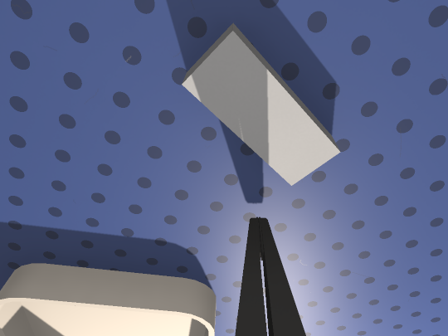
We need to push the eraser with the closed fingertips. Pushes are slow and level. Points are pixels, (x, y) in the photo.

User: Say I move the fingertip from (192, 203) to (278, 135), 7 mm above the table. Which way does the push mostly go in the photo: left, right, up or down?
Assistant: right

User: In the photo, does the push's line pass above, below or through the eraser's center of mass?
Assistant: Below it

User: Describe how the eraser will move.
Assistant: It slides, and turns counterclockwise by about 25° (seen from above).
